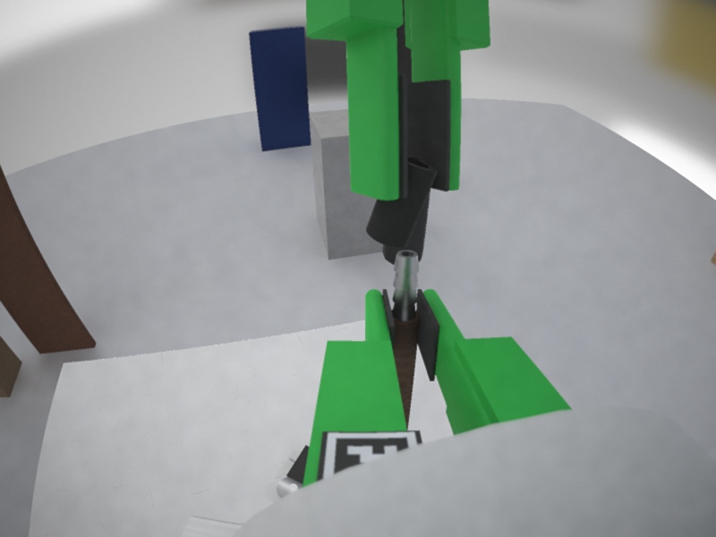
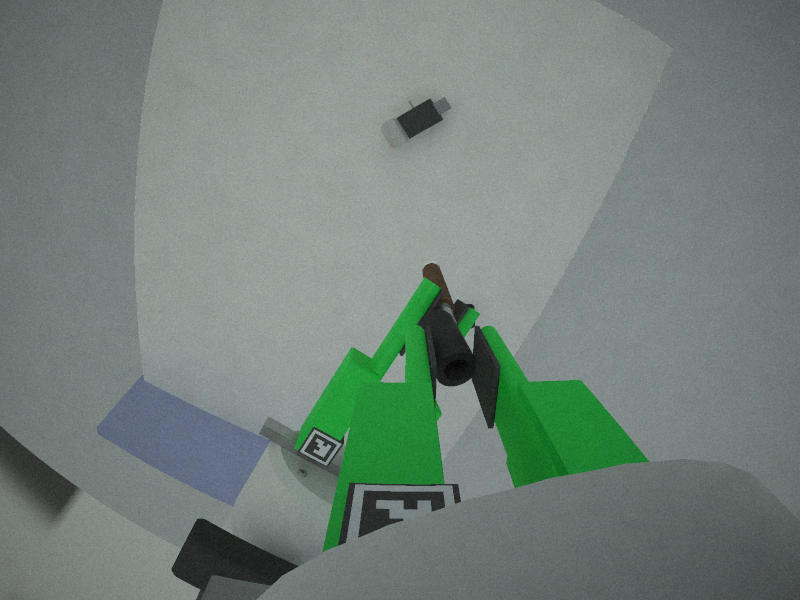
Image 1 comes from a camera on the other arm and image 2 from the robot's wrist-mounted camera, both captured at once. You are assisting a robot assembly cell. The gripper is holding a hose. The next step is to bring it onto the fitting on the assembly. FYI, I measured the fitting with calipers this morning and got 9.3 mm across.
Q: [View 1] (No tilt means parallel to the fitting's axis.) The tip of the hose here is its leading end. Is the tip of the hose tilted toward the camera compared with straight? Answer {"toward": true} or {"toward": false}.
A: {"toward": false}
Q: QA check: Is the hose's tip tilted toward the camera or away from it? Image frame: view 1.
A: The tip is tilted 3° away from the camera.
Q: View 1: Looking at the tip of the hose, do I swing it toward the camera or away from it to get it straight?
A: Toward
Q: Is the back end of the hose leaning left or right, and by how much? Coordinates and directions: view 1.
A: Right, 19°
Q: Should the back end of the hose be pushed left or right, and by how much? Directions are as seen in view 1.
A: Left, 19°
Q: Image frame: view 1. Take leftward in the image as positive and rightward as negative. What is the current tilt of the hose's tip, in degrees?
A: 19°
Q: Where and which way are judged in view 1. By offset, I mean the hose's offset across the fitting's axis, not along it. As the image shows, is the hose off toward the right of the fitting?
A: No
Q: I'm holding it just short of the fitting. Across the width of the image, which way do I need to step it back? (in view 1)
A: To the right.
